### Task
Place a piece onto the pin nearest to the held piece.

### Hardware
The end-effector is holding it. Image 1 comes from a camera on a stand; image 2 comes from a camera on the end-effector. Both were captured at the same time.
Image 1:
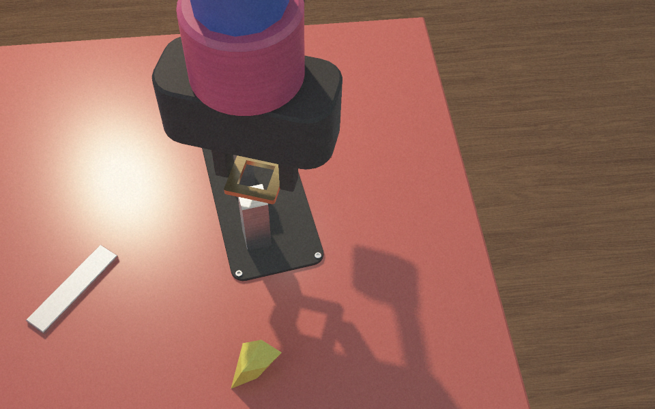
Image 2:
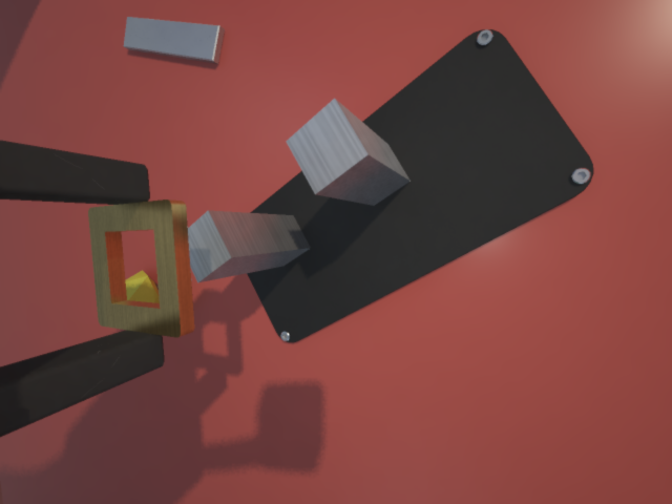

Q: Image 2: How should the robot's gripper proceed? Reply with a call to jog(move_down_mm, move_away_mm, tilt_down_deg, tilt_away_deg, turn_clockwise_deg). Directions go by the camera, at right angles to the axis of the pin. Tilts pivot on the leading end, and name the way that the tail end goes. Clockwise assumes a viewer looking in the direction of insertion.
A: jog(-4.5, 0.6, 0, 0, -29)

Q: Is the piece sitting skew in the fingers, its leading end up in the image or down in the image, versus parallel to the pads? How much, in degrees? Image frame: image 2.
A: down, 1°

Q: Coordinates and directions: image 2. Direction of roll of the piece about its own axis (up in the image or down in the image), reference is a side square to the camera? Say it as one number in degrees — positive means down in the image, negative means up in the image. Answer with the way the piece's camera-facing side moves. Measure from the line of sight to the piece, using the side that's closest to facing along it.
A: 5

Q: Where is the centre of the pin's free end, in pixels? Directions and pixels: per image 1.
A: [252, 196]

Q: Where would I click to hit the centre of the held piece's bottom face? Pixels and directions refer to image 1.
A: [256, 178]

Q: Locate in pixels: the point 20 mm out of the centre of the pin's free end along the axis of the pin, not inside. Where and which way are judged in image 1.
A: [250, 180]

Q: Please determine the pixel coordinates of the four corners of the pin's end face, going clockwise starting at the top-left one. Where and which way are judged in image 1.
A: [236, 189], [262, 184], [268, 204], [242, 210]

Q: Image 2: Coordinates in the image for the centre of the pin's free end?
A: [202, 247]

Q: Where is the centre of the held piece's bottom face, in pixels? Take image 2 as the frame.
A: [147, 266]

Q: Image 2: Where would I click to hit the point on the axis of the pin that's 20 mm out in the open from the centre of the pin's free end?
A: [150, 251]

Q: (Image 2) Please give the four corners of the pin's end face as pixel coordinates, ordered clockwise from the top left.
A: [176, 238], [208, 210], [231, 257], [197, 282]

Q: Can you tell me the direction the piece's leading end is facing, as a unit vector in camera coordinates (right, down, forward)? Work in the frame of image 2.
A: [0.42, -0.09, 0.90]

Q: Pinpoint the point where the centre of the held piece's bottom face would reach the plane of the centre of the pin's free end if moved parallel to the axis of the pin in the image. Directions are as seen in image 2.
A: [205, 259]

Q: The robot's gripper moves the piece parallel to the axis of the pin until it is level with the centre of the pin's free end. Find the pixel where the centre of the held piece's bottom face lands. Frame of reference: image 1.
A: [258, 197]

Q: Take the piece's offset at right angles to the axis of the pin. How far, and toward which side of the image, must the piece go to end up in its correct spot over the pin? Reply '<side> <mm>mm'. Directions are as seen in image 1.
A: left 4.4mm

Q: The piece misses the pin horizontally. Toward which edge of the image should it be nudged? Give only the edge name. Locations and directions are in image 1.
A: left
